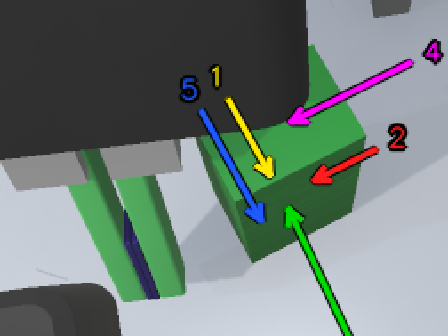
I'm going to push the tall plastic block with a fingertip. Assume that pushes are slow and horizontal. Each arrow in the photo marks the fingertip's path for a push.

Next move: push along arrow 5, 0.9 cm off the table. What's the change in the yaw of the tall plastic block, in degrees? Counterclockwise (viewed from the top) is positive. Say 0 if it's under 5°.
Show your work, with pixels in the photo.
The push goes from [201, 111] to [260, 220].
In the photo, it goes mostly down.
The center of mass is at [279, 167]. Projected to the push's height, it's at [281, 194].
The push's line passes left of the center of mass.
Pushing down, left of the center of mass, turns it counterclockwise.
Answer: 37
